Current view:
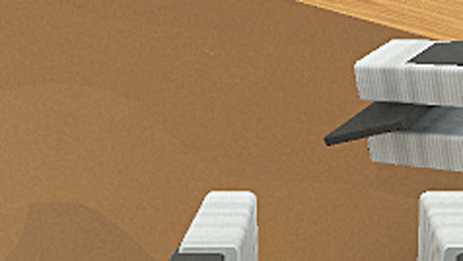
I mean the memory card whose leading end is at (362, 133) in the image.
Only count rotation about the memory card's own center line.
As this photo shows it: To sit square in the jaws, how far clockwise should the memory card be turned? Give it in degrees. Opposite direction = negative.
16
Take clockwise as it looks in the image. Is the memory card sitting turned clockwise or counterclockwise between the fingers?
counterclockwise
